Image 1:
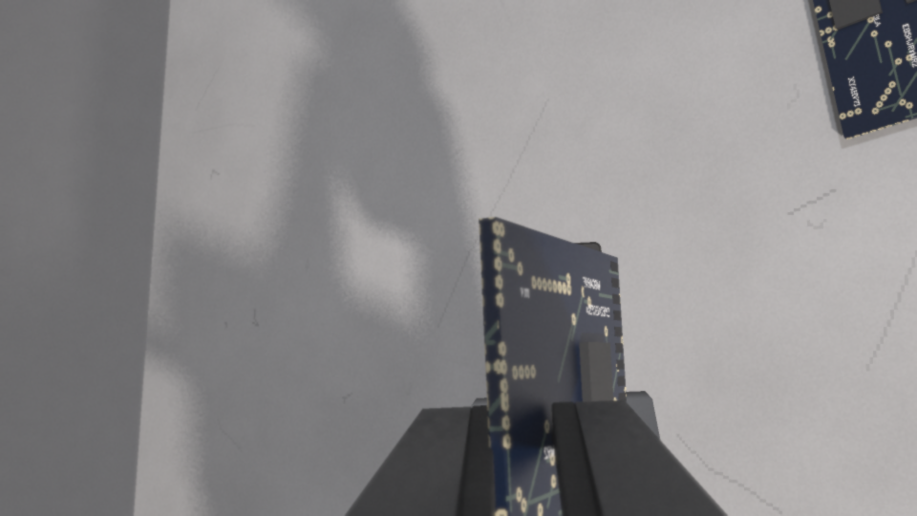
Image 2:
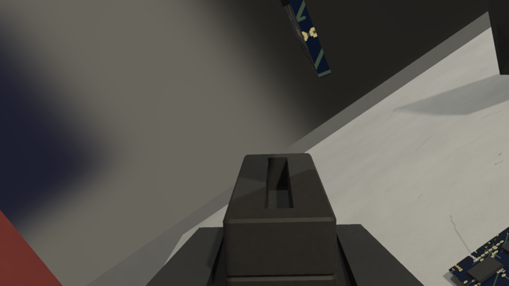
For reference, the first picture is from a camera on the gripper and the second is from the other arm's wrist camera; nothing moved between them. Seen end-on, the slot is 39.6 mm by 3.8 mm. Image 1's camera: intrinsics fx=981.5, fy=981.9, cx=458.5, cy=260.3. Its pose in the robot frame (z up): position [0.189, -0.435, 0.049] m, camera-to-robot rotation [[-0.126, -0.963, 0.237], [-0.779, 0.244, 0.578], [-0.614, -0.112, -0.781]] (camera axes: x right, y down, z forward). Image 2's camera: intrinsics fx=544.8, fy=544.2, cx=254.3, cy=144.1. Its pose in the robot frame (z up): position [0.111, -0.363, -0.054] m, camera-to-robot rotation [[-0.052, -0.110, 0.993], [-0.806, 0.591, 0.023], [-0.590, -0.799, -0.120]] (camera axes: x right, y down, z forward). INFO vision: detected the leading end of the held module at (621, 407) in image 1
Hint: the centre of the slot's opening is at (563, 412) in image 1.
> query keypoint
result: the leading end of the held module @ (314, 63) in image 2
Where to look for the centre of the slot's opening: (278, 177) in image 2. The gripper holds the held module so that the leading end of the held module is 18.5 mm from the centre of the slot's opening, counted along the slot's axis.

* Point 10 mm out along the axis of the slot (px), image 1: (566, 408)
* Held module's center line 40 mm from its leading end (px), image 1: (504, 432)
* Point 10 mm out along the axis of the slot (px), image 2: (276, 117)
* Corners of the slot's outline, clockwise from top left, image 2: (268, 157), (287, 157), (293, 208), (264, 208)
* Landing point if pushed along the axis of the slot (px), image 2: (316, 177)
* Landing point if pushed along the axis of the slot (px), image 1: (608, 414)

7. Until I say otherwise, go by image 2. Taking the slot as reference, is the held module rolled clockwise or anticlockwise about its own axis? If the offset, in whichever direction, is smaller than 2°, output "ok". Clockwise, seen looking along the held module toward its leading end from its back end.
ok

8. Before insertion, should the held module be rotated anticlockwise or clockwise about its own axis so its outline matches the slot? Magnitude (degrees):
Anticlockwise, 1°

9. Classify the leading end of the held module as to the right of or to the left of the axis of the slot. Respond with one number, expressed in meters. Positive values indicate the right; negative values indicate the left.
+0.006

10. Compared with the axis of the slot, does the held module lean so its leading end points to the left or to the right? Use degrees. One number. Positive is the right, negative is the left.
+20

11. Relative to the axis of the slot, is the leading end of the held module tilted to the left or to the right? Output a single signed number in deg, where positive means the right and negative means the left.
+20

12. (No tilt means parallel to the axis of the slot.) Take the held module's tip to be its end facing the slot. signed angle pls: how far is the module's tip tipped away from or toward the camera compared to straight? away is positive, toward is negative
+6°

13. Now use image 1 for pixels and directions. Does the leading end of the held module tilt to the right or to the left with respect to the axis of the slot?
Right

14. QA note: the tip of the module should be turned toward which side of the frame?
Left
